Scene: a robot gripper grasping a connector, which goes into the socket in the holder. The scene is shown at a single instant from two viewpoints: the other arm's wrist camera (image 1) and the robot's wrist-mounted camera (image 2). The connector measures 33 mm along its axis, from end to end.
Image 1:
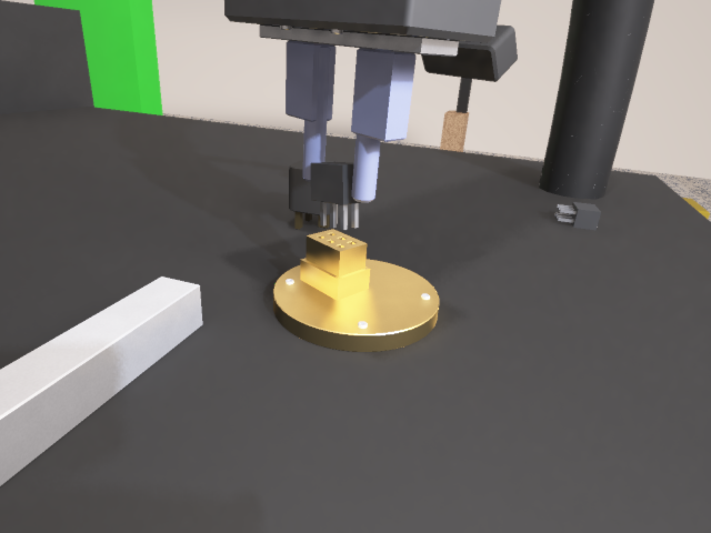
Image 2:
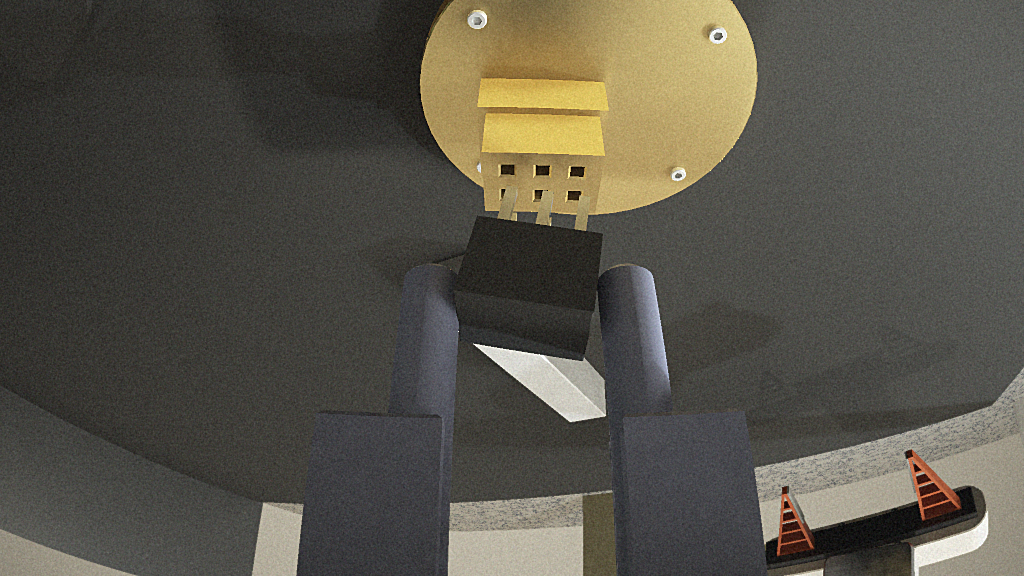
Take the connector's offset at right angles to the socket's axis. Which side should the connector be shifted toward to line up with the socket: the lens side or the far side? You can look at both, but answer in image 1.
the far side
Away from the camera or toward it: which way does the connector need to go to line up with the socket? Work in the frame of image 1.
away
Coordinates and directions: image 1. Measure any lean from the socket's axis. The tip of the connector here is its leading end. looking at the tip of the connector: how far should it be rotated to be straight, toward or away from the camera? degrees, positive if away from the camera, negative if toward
+9°
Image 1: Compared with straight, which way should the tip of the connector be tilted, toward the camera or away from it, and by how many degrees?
Away from the camera, 9°
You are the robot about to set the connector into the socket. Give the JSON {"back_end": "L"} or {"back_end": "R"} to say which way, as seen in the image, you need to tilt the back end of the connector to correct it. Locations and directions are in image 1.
{"back_end": "R"}
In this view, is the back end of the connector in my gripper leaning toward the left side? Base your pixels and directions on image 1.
Yes
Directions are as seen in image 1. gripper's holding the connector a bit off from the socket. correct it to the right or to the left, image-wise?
to the left
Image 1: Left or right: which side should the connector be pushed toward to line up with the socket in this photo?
left
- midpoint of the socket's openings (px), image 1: (336, 239)
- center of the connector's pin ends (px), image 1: (339, 226)
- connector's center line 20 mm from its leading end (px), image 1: (338, 188)
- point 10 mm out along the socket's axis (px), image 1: (337, 222)
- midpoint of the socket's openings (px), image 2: (541, 184)
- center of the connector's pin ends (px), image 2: (547, 208)
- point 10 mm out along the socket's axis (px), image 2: (541, 215)
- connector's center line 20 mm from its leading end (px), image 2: (532, 276)
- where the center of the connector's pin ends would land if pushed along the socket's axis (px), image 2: (546, 183)
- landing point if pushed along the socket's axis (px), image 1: (338, 240)
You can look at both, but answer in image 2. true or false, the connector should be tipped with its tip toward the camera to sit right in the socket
true
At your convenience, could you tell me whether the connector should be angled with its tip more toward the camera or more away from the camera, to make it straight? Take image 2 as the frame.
Toward
